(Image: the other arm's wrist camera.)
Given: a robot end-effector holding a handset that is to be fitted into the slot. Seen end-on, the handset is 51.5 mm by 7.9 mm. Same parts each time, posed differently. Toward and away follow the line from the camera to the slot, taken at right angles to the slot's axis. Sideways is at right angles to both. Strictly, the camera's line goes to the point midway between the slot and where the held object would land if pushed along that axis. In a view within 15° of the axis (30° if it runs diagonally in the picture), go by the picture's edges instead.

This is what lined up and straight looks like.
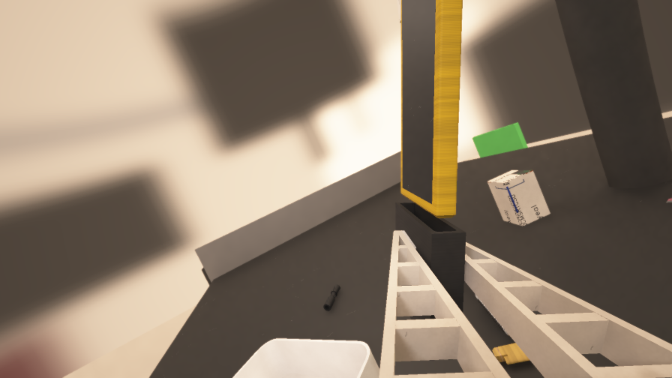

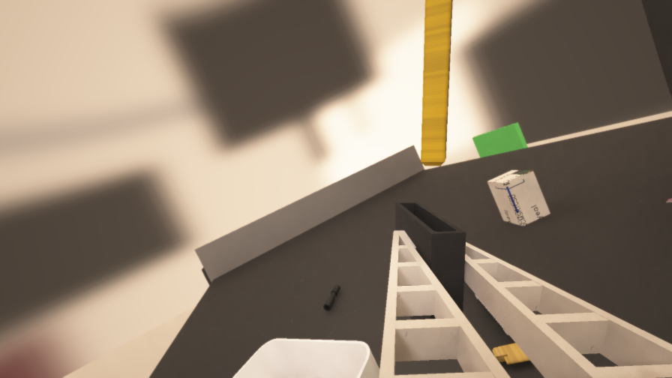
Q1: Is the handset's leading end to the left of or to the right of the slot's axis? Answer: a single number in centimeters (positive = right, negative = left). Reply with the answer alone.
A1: 0.5
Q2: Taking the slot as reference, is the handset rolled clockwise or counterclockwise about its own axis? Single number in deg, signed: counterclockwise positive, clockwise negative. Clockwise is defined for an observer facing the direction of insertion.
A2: -24
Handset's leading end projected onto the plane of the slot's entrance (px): (434, 218)
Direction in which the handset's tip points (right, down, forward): [0.02, 0.99, 0.14]
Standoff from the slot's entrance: 2.5 cm

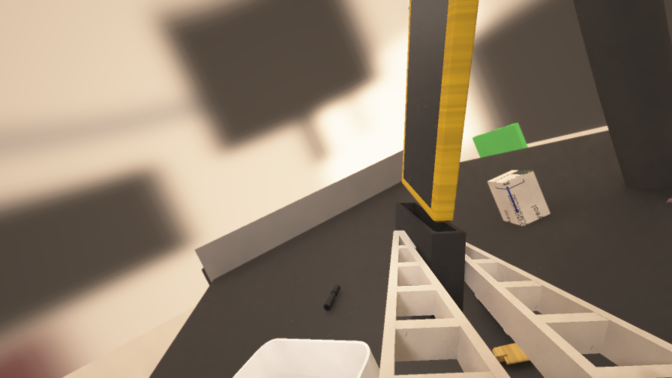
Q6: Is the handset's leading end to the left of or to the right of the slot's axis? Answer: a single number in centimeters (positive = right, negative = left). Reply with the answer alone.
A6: 0.0
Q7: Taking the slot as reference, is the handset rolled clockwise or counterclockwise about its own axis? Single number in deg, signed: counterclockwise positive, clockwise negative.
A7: -1
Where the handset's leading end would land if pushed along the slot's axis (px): (422, 212)
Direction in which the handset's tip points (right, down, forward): [0.04, 0.94, 0.32]
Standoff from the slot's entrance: 0.6 cm

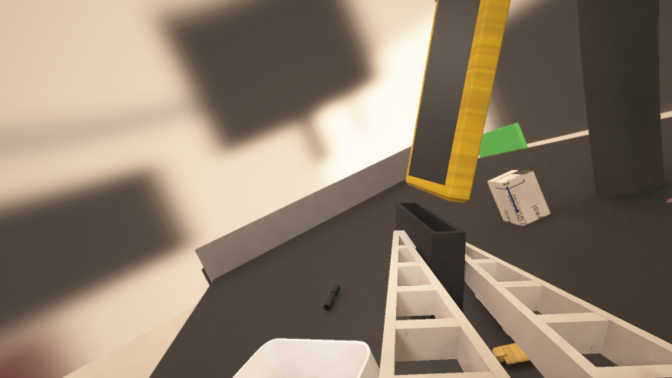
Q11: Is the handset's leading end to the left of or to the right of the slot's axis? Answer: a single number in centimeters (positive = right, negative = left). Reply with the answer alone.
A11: 0.3
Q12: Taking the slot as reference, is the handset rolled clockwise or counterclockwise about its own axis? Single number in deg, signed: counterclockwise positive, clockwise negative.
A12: 0
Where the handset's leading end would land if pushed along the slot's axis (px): (429, 218)
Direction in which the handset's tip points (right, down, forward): [-0.13, 0.98, 0.13]
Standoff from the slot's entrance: 1.2 cm

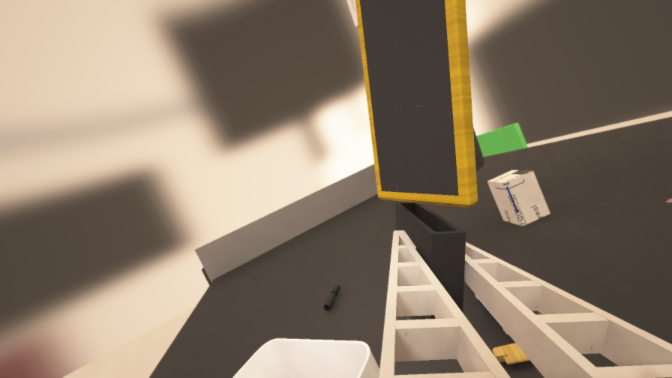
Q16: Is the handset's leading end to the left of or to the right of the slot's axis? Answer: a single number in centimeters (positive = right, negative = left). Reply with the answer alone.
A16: -0.1
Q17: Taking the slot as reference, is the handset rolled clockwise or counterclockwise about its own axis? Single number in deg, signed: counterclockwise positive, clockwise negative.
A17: 35
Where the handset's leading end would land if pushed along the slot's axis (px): (420, 212)
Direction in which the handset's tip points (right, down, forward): [0.14, 0.98, 0.14]
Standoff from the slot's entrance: 0.6 cm

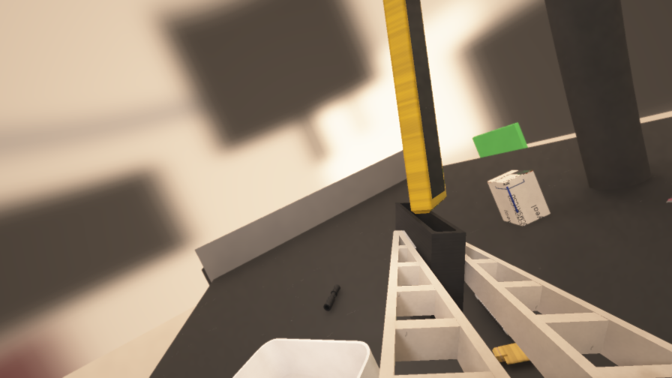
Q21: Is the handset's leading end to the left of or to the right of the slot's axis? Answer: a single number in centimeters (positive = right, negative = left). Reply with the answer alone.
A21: 0.4
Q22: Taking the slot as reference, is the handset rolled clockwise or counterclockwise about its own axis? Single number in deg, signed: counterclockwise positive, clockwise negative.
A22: -29
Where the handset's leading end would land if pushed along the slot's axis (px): (432, 214)
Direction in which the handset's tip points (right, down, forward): [0.13, 0.99, 0.01]
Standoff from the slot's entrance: 0.4 cm

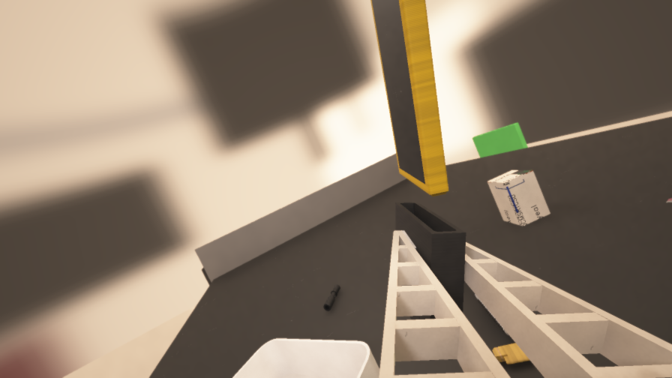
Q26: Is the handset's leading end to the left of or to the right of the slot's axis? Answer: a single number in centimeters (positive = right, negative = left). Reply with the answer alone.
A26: -0.2
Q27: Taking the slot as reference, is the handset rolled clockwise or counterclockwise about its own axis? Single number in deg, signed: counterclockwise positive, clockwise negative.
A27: -1
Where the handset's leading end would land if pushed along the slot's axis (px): (419, 210)
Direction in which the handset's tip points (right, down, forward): [0.22, 0.95, 0.23]
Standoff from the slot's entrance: 1.4 cm

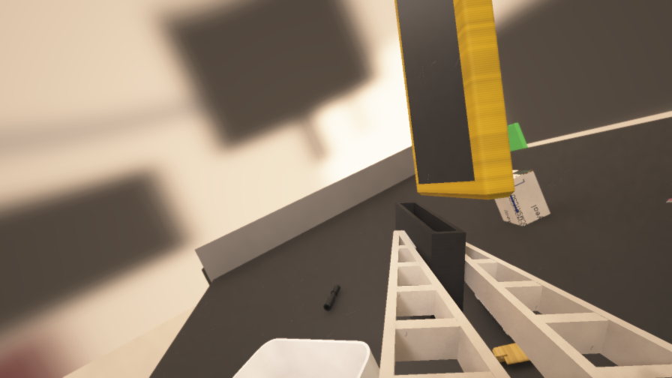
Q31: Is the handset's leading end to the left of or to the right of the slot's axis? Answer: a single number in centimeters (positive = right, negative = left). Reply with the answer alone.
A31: 1.1
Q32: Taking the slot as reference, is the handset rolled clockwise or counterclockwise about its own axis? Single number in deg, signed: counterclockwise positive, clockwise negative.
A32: 1
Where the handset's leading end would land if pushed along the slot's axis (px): (451, 236)
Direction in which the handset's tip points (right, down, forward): [0.12, 0.99, 0.00]
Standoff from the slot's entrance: 1.5 cm
